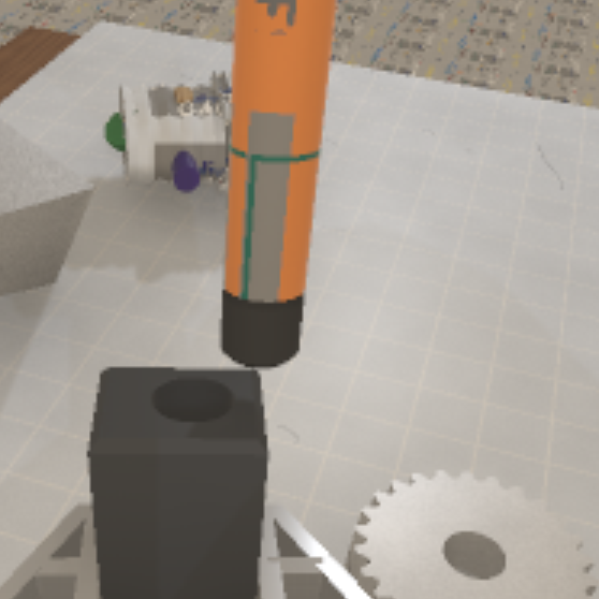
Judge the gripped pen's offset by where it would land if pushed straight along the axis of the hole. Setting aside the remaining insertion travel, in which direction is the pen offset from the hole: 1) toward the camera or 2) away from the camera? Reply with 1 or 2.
2

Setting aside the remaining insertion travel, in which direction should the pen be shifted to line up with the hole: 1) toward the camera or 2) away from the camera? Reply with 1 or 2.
1

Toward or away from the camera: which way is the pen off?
Away from the camera

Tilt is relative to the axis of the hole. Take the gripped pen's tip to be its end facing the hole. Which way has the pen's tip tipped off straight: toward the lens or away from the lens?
Toward the lens, by 2.0°.

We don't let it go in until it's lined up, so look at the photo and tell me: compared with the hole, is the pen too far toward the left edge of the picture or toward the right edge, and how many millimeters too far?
Toward the right edge, 7.6 mm

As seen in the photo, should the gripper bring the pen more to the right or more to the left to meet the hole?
It should bring it more to the left.
